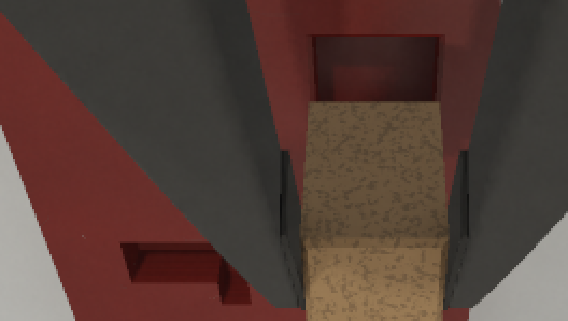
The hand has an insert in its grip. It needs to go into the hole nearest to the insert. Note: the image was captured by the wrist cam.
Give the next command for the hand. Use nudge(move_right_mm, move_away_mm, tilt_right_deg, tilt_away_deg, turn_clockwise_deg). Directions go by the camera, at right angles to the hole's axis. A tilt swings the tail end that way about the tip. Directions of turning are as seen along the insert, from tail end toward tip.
nudge(0.3, 0.0, 0, 0, 0)
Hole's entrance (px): (375, 94)
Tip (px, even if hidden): (374, 152)
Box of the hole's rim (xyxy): [311, 39, 439, 145]
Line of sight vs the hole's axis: 35°
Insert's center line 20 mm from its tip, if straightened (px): (374, 226)
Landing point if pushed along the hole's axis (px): (374, 94)
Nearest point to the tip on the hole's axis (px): (375, 152)
